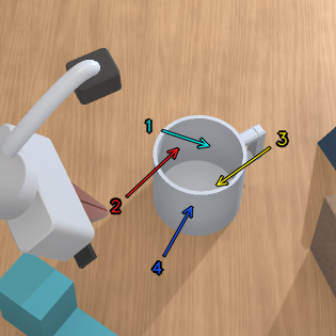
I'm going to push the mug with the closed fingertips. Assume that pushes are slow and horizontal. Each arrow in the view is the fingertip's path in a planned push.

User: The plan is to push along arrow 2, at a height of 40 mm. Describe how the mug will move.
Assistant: It slides, and turns clockwise by about 30° (seen from above).
